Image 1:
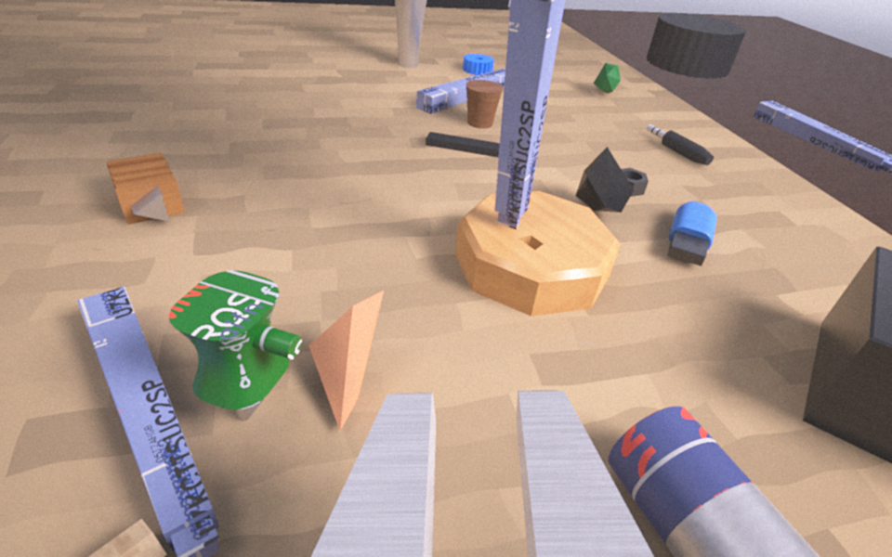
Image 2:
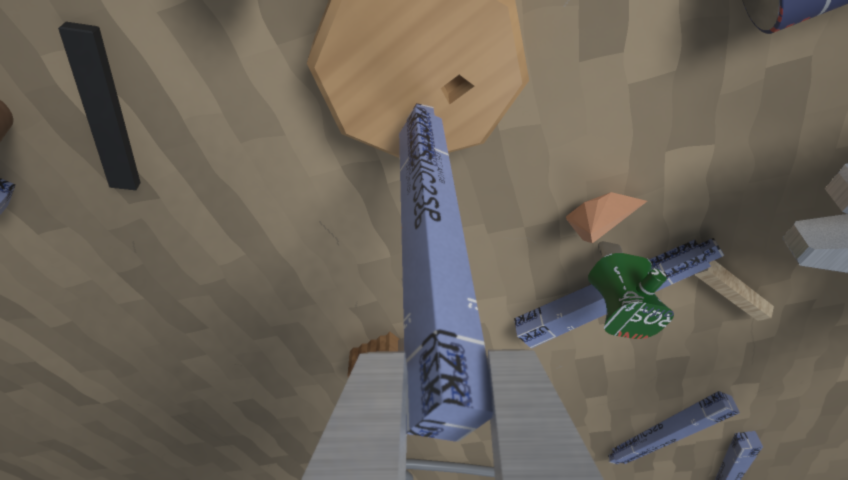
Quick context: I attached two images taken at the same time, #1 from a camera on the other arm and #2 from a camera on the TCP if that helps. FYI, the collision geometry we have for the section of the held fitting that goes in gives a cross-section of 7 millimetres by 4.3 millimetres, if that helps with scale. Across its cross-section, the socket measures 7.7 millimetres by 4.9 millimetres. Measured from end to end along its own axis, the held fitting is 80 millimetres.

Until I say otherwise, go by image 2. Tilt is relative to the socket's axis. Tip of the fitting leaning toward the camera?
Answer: Yes

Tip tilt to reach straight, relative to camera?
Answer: 3° away from the camera.

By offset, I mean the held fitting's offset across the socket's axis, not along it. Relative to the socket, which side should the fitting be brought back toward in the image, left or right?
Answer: Right

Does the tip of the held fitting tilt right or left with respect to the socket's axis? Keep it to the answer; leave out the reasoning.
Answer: left

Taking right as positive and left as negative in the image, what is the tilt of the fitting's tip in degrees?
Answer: -2°

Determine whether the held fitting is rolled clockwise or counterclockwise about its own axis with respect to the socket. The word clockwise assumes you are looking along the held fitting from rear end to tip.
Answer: counterclockwise

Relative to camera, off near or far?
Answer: Far

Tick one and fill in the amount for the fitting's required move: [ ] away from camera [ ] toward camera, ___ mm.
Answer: Toward camera, 6 mm

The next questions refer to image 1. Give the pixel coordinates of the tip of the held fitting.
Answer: x=509, y=223

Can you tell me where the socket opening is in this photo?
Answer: x=531, y=241

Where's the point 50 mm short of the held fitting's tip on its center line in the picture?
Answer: x=529, y=68

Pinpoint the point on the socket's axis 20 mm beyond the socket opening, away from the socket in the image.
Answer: x=544, y=185

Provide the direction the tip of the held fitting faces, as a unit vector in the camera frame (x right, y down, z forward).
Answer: [-0.03, 0.75, 0.66]

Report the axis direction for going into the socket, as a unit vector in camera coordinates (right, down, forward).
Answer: [-0.08, 0.78, 0.62]

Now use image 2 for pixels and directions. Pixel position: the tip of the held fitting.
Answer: x=418, y=113

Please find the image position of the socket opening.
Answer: x=456, y=88

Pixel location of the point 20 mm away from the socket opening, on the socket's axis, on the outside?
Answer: x=462, y=134

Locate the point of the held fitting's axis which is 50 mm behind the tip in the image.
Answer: x=434, y=268

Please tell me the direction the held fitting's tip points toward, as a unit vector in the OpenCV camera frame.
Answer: [-0.06, -0.74, 0.67]

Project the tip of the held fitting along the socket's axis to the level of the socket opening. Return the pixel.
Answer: x=418, y=113

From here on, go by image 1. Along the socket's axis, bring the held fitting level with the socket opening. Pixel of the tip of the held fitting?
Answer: x=509, y=224

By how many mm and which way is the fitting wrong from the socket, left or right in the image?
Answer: 8 mm left

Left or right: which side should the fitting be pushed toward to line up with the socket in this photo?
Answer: right
